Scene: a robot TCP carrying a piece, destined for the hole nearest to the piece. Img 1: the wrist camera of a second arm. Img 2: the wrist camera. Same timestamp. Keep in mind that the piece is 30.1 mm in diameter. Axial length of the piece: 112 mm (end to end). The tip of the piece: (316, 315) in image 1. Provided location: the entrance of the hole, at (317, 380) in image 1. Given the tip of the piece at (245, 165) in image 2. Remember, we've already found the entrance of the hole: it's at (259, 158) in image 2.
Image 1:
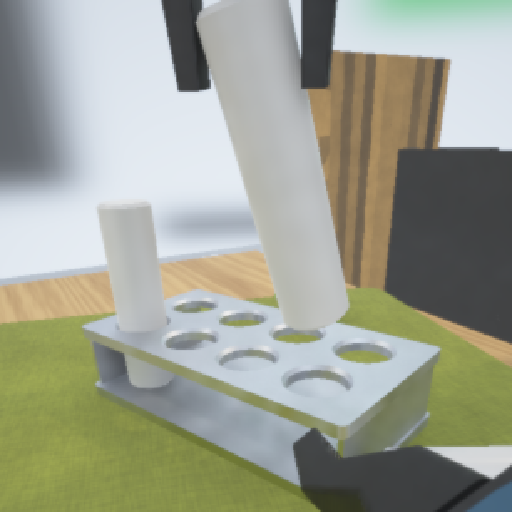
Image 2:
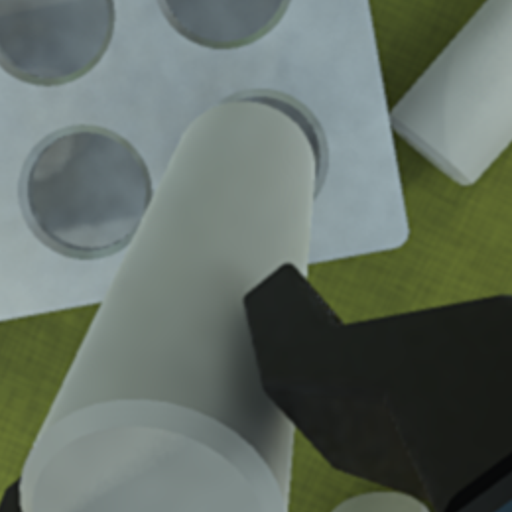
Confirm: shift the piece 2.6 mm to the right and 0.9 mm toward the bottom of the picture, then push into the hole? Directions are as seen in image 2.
Not yet. Swing the piece's back end 4 degrees to the right and 16 degrees toward the top of the picture, pivoting on its tip. Then make that move, and guide it straight in.
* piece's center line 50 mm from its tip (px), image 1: (288, 202)
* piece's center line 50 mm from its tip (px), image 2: (217, 269)
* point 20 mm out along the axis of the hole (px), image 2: (258, 165)
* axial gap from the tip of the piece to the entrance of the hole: 31.3 mm
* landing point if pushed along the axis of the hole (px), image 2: (248, 155)
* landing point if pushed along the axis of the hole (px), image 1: (314, 377)
